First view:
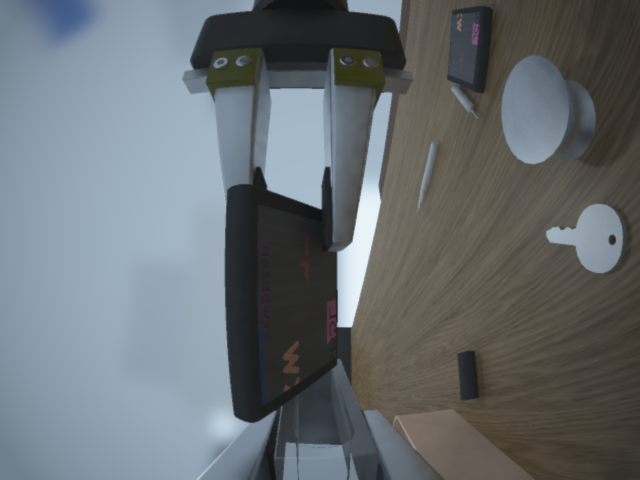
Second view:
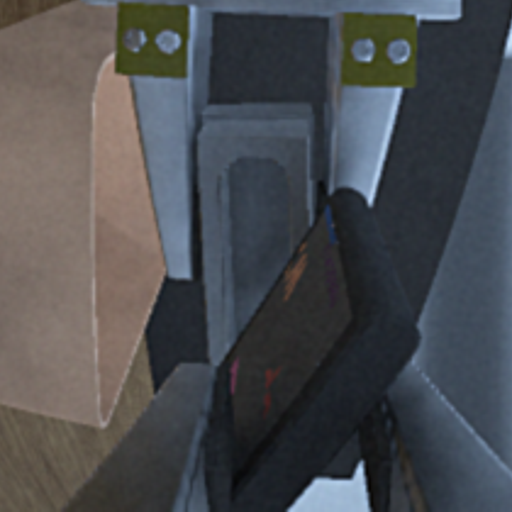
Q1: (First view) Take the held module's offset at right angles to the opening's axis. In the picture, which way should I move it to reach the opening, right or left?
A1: right

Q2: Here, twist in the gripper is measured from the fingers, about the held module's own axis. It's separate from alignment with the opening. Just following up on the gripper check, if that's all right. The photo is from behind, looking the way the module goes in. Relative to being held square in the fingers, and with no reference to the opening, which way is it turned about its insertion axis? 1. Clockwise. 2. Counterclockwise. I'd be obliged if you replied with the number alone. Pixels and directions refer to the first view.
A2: 1

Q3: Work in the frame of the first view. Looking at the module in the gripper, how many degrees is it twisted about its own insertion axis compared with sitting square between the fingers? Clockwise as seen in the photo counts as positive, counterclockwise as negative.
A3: 31°

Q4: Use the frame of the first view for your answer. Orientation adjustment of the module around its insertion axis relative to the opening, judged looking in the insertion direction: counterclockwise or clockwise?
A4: counterclockwise

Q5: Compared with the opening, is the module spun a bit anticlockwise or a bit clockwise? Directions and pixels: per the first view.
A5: clockwise
